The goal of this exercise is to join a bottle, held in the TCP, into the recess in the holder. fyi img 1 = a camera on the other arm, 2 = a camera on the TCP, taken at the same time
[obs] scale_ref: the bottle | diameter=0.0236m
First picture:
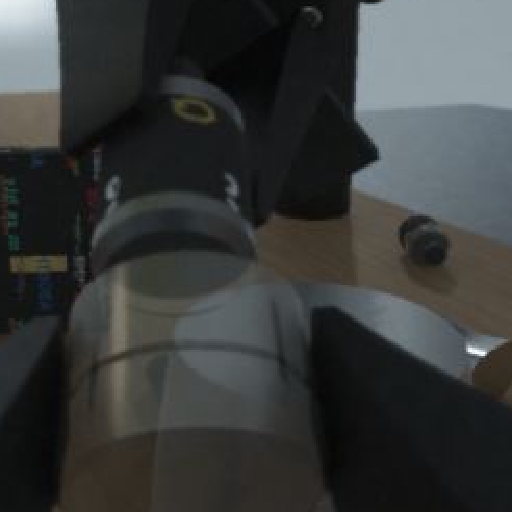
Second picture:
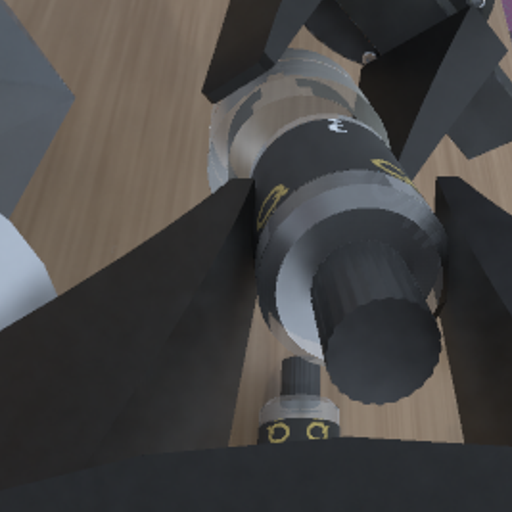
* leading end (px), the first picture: (174, 276)
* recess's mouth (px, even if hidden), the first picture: (187, 327)
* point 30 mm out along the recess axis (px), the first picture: (182, 175)
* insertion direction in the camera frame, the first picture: [0.05, 0.71, -0.70]
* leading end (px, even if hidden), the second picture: (321, 180)
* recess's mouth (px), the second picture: (301, 165)
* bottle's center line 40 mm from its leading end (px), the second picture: (374, 324)
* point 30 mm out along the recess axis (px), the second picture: (326, 251)
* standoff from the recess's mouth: 7 mm
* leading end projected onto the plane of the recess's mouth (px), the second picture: (316, 164)
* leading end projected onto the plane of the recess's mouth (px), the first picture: (175, 319)
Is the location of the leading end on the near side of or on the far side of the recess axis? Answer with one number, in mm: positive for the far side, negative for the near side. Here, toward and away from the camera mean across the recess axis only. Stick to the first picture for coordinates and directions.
-2
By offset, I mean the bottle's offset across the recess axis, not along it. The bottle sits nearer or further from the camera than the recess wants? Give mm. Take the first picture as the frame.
Nearer, 2 mm.
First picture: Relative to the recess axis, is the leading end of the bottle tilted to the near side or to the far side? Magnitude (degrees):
far side, 1°
